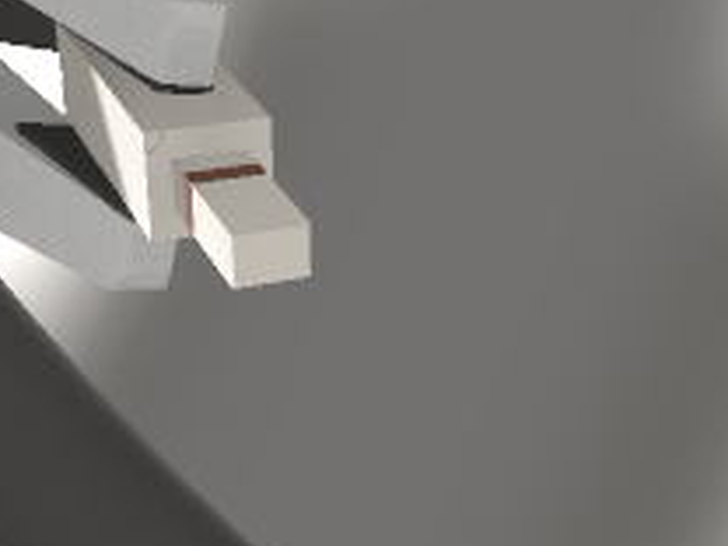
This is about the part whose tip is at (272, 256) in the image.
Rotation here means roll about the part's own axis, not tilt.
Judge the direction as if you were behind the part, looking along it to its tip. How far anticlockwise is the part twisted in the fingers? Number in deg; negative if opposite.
-15
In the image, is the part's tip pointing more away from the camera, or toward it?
toward
